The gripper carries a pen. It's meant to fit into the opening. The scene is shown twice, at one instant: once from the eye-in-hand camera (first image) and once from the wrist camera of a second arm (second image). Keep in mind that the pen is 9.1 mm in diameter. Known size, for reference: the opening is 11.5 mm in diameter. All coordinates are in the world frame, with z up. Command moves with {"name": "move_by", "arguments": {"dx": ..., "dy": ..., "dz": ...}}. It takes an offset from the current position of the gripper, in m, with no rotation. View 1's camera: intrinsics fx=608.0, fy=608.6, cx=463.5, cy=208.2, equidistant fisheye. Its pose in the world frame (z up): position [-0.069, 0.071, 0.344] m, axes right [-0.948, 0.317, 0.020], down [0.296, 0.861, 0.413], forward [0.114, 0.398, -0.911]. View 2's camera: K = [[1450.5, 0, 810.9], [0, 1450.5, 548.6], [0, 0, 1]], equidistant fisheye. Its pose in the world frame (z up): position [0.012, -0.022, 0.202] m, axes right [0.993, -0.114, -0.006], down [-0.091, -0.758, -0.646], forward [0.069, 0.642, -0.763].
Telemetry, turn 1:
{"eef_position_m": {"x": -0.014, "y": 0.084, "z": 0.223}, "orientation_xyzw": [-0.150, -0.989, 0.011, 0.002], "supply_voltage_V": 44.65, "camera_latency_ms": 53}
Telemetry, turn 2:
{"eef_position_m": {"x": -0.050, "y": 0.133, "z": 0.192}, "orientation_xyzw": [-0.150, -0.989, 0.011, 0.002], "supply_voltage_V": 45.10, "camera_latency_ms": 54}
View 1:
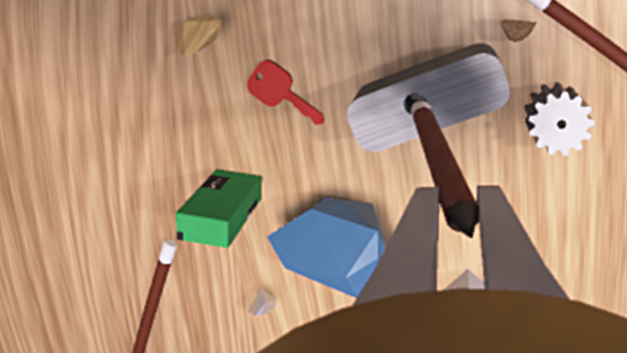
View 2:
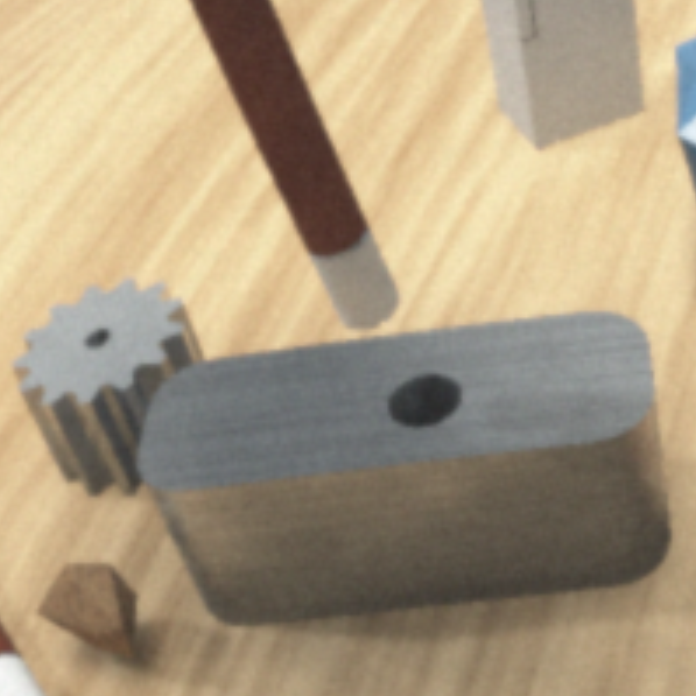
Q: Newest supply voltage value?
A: 45.10 V
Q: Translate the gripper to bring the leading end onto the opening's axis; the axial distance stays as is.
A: {"name": "move_by", "arguments": {"dx": 0.004, "dy": 0.000, "dz": 0.000}}
